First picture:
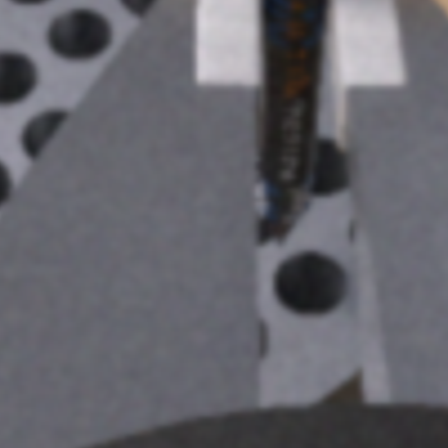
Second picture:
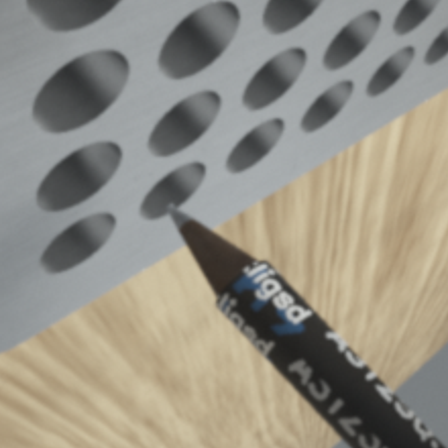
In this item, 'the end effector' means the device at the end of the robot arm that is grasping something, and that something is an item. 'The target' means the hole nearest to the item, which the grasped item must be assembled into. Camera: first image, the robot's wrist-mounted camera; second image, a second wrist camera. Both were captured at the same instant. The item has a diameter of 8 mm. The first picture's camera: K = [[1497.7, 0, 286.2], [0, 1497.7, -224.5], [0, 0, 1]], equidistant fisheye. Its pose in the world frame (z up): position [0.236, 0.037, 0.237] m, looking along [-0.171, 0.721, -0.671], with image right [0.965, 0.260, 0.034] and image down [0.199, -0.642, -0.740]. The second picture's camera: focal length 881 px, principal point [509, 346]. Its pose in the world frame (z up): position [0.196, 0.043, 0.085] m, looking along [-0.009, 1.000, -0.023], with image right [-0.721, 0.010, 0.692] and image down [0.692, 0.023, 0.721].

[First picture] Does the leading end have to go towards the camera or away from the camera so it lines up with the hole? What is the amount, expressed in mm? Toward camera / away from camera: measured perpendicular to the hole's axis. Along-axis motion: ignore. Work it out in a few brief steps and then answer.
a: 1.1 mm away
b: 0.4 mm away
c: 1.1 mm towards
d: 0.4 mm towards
The first picture: leading end at [279, 243], hole at [310, 283]
The second picture: leading end at [168, 206], hole at [80, 176]
Let g be the gap along the axis, d the offset away from the first picture's camera, and s the offset to the right in the first picture
s ≈ -5.0 mm
In the first picture it looks 5.5 mm out along the axis: 0.48 g + 0.88 d + 0.02 s = 5.5
In the second picture it looks 8.3 mm out along the axis: 0.9 g + 0.41 d + 0.17 s = 8.3
Solving: g = 9.7 mm, d = 1.1 mm
Answer: c
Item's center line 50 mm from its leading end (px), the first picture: [292, 37]
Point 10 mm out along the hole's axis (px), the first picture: [313, 251]
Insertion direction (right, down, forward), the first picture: [-0.03, 0.74, 0.67]
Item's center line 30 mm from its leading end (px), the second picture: [343, 390]
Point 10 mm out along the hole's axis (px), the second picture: [138, 237]
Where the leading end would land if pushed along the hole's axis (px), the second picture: [112, 147]
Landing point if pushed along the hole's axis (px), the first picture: [278, 275]
